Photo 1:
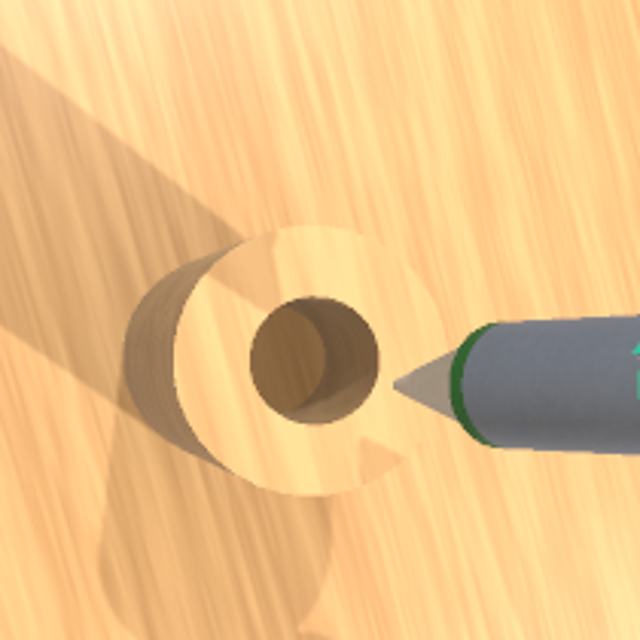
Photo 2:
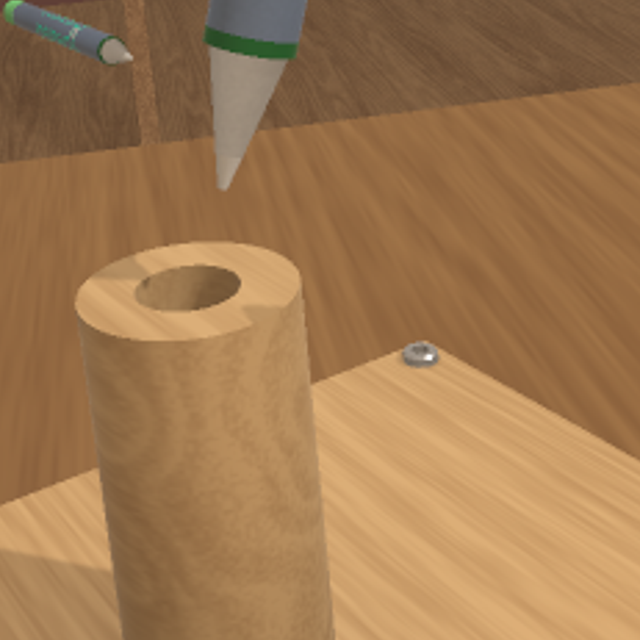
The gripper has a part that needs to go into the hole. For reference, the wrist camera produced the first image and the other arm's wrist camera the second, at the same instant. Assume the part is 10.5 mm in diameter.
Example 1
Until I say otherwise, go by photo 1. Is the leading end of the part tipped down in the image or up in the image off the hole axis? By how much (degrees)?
1.0° down

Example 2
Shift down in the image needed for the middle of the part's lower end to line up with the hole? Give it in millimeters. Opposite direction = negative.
-2.2

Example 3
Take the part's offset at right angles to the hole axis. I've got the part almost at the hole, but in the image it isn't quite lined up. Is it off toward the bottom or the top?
bottom

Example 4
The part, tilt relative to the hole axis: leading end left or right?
left
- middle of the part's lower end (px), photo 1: [397, 385]
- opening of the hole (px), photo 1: [315, 360]
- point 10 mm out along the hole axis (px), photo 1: [338, 361]
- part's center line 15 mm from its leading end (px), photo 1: [494, 385]
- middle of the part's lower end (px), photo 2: [222, 188]
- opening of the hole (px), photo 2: [187, 287]
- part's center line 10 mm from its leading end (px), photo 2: [238, 102]
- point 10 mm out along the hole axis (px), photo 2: [177, 206]
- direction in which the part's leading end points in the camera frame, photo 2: [-0.18, 0.97, 0.15]
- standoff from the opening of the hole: 12.0 mm
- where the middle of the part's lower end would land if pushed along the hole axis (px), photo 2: [233, 286]
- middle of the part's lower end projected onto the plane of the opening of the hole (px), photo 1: [366, 382]
